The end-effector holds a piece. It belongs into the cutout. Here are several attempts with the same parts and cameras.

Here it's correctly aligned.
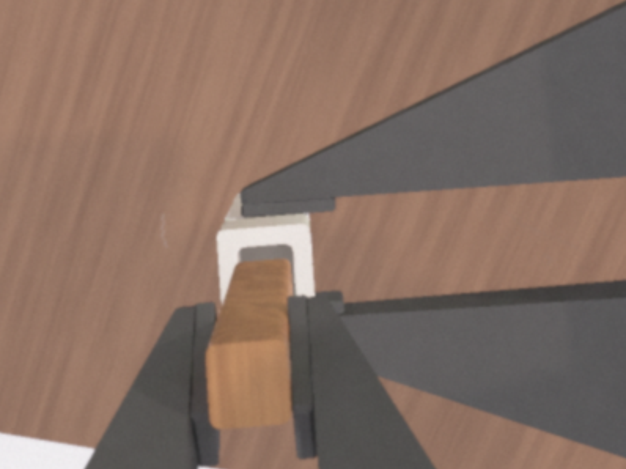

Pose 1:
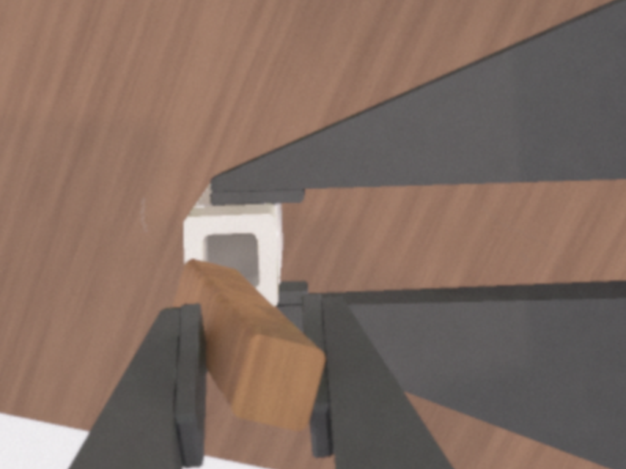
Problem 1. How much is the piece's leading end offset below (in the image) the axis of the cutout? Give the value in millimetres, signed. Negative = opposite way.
+1
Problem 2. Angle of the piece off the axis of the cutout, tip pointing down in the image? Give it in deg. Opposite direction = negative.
+1
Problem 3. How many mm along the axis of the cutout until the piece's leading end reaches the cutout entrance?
Can't tell exactly when looking along the axis: roughly 0 to 15 mm. A look from the side would settle it.

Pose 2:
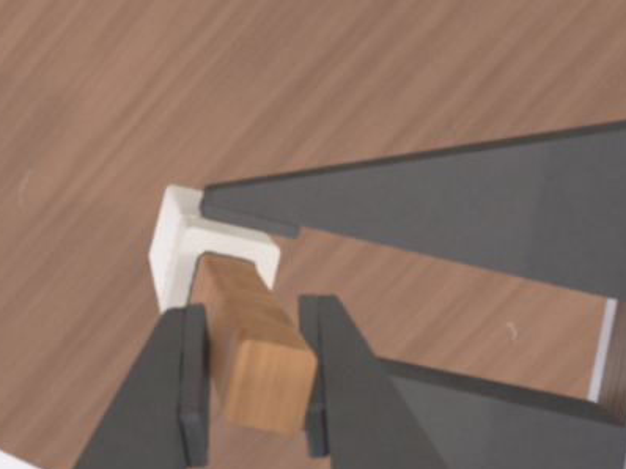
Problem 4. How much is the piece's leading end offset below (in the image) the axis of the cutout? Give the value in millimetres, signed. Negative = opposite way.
0
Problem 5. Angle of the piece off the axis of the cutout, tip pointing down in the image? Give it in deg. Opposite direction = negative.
0
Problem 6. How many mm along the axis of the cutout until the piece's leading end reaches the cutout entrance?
Can't tell exactly when looking along the axis: roughly 0 to 3 mm. A look from the side would settle it.

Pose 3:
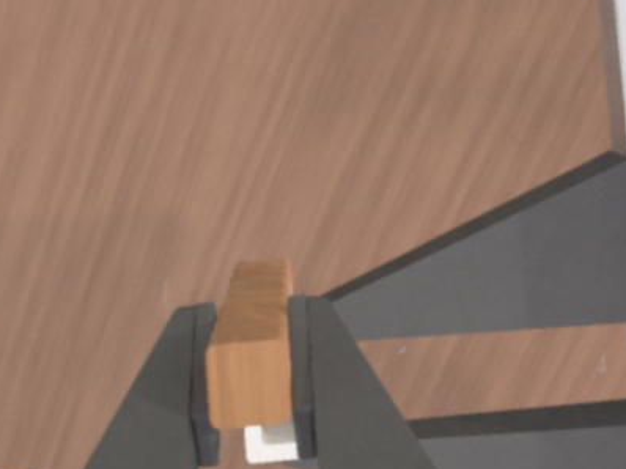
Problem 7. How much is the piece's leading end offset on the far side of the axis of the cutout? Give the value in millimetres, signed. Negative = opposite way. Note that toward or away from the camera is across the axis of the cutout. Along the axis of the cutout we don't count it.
-30
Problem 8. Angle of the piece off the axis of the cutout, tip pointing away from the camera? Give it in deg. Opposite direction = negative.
+2
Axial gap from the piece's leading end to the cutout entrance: 39 mm

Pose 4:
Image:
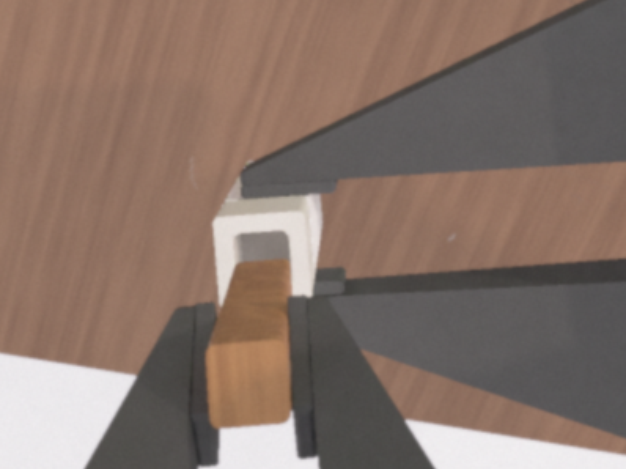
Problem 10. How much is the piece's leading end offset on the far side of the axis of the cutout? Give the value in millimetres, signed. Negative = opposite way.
+1
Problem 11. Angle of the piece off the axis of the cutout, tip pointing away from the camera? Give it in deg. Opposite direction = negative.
+6
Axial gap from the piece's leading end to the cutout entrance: 11 mm
